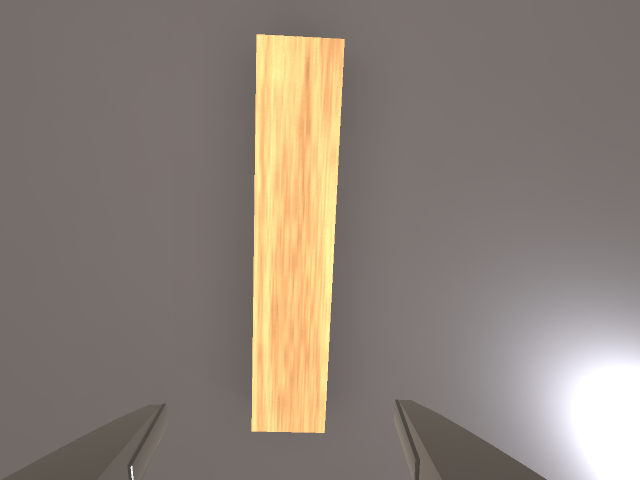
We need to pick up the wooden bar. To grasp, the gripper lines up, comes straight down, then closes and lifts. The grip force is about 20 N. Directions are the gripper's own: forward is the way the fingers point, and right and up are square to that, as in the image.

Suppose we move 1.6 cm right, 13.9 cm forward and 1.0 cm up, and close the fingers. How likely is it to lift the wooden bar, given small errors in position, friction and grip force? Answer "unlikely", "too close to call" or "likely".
unlikely
